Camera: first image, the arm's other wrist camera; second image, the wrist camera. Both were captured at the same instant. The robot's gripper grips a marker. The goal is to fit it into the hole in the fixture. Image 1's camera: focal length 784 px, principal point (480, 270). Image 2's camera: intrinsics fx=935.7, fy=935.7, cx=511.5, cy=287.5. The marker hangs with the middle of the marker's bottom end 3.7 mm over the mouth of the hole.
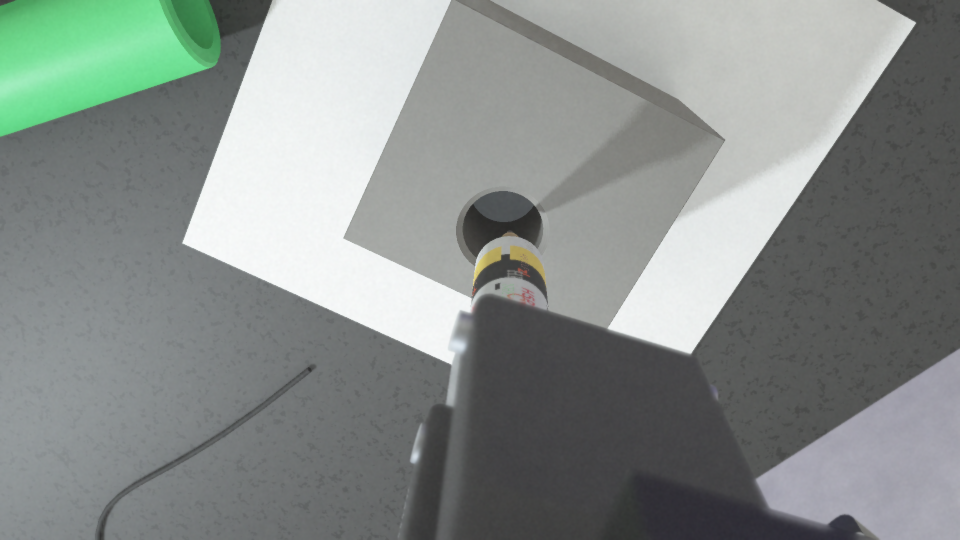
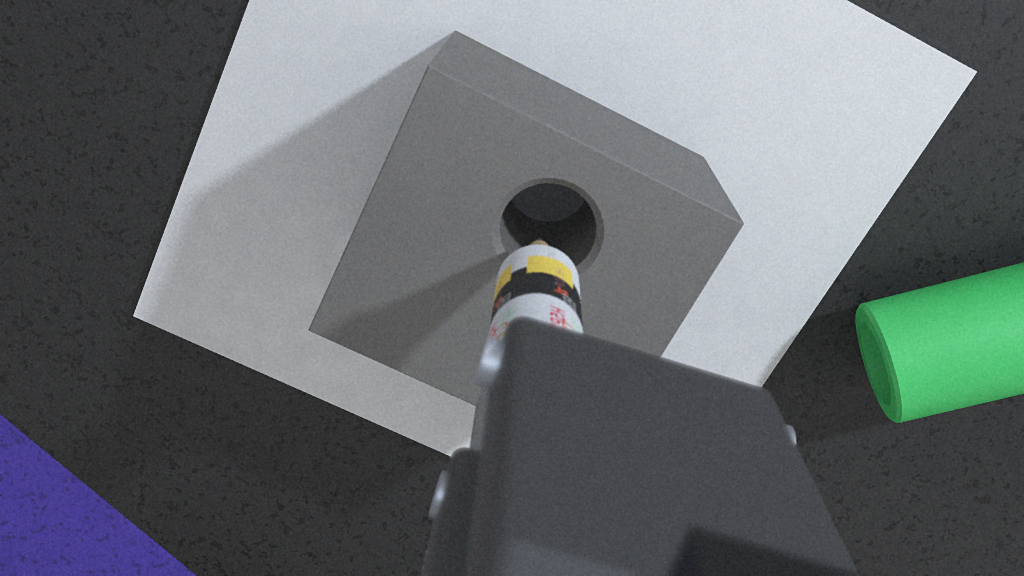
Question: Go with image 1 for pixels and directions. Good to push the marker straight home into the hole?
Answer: Yes. It's lined up and straight, so push it straight in.
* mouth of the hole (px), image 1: (502, 231)
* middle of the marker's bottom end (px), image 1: (509, 233)
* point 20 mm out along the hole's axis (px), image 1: (502, 258)
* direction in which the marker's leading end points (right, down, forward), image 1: [0.04, -0.38, 0.93]
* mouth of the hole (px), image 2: (547, 232)
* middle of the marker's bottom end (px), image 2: (539, 241)
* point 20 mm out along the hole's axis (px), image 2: (547, 263)
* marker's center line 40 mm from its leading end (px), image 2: (536, 313)
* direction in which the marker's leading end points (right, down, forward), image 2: [0.04, -0.38, 0.93]
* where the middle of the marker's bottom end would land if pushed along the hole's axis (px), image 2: (539, 236)
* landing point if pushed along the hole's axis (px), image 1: (509, 228)
